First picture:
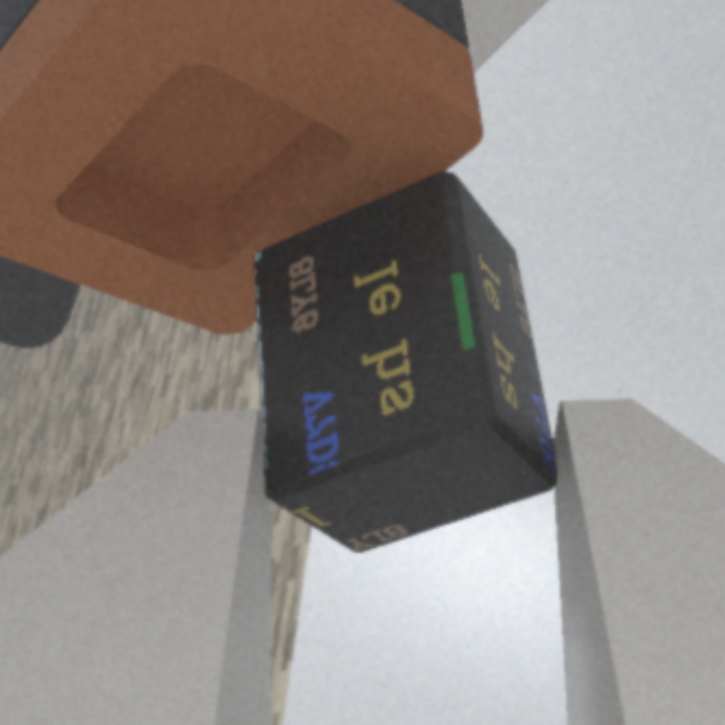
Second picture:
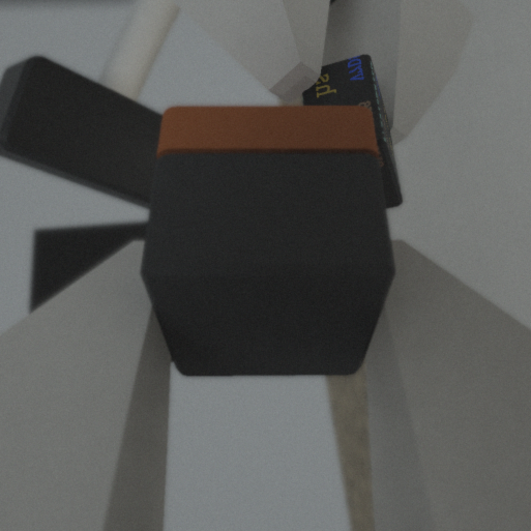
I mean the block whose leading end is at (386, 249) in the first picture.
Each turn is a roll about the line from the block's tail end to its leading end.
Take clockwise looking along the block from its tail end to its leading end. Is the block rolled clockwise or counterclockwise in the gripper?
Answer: Counterclockwise

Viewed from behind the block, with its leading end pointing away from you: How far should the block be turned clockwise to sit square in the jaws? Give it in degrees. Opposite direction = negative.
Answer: 27

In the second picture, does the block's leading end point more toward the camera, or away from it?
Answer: Toward
